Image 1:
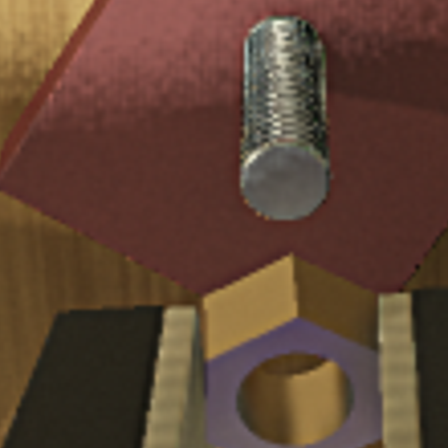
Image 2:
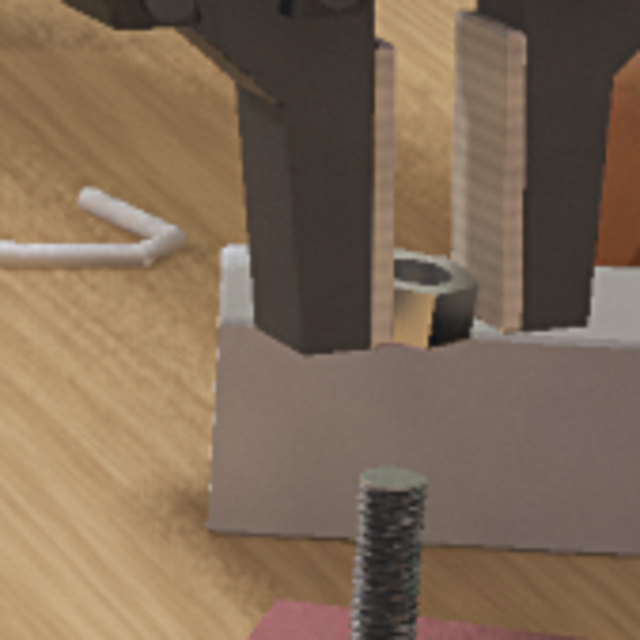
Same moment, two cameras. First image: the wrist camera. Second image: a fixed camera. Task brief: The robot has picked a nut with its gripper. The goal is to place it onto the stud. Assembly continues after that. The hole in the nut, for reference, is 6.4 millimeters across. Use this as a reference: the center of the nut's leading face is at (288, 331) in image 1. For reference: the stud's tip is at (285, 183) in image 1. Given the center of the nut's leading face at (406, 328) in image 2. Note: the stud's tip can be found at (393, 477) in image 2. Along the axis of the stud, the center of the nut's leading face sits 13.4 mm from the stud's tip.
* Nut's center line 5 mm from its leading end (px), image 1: (295, 398)
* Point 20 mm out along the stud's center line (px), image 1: (288, 399)
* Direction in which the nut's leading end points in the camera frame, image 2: [-0.14, 0.94, 0.32]
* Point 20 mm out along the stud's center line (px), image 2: (407, 250)
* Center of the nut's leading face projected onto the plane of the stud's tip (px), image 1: (286, 194)
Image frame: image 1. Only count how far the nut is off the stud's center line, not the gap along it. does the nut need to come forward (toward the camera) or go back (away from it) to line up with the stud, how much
forward, 0.8 mm
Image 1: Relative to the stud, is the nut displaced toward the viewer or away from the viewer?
Away from the viewer
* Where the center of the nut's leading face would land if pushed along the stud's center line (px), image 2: (397, 480)
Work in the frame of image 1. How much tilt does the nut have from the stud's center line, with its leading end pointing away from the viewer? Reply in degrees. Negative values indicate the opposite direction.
-4.6
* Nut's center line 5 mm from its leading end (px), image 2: (415, 272)
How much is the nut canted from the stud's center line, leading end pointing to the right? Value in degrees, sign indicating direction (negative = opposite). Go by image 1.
-3.4
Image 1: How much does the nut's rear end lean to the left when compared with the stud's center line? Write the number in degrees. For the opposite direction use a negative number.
-3.4
